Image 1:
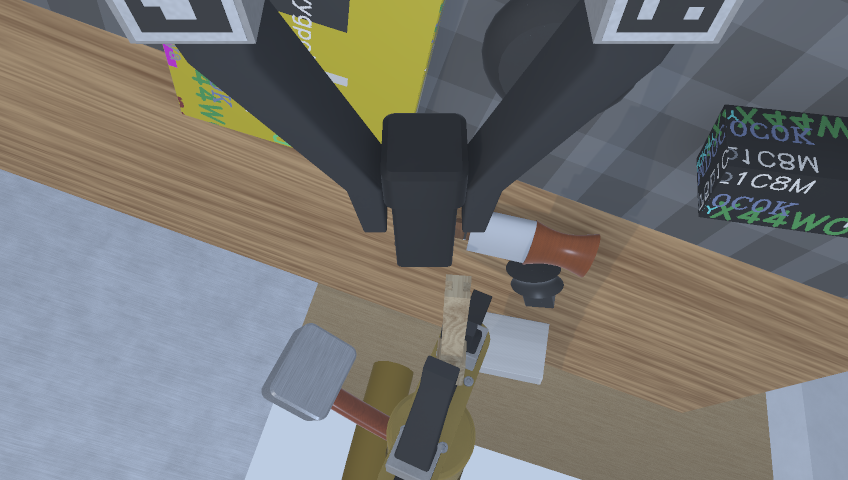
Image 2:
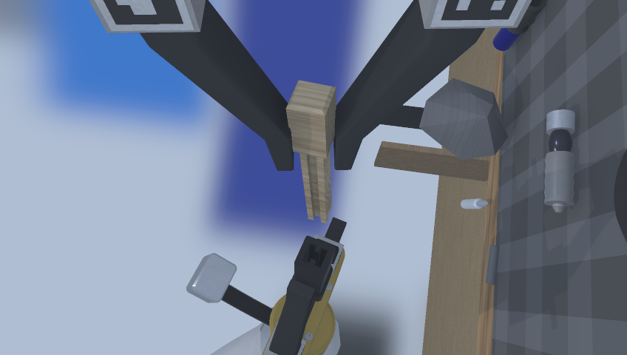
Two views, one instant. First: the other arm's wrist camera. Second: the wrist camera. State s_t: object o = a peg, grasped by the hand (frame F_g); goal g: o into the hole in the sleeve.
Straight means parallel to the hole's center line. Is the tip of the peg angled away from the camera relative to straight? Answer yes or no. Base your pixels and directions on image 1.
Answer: yes
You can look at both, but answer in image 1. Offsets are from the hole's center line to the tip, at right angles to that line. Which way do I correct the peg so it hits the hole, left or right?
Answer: left
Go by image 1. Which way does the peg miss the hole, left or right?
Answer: right
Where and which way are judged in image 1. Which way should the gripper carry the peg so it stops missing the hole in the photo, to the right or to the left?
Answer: It should carry it to the left.
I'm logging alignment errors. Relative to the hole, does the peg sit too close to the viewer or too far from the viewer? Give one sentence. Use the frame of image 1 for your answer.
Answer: It sits too close to the viewer.
